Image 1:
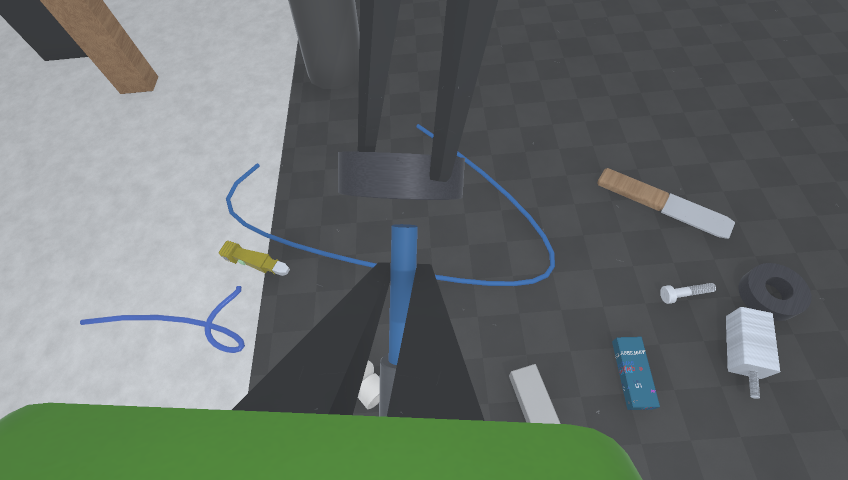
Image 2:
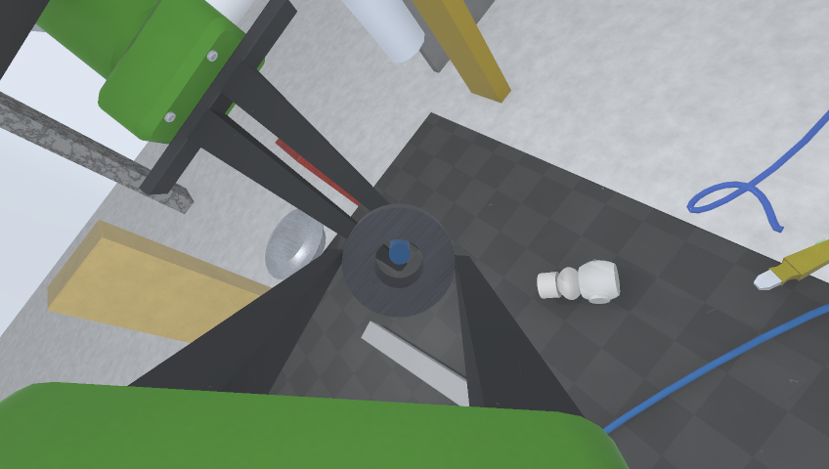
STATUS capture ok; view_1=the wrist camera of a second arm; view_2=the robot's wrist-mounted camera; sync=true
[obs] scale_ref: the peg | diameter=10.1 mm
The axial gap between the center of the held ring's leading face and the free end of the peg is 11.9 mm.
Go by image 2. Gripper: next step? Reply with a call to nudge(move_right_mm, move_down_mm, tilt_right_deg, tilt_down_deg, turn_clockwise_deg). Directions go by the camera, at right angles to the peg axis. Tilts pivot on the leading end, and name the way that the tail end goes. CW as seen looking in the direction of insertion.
nudge(0.1, 2.2, 0, 0, 0)
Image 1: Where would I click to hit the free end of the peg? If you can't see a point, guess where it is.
(404, 225)
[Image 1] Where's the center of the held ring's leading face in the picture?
(400, 195)
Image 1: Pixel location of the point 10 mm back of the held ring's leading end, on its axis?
(401, 168)
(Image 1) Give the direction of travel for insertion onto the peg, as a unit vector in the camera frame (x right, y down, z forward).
[-0.04, 0.98, 0.18]
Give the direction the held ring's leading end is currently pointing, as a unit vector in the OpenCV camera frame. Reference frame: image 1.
[-0.04, 0.98, 0.18]
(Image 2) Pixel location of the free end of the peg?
(399, 254)
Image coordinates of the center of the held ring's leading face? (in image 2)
(399, 255)
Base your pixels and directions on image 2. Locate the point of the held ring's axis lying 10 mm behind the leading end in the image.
(398, 261)
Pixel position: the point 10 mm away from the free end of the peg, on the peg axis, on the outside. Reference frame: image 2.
(399, 259)
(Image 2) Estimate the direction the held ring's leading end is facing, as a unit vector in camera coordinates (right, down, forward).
[-0.04, -0.21, 0.98]
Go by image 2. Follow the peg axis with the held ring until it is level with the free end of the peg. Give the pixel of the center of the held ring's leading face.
(399, 249)
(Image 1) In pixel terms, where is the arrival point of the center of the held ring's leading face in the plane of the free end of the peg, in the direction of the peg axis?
(400, 226)
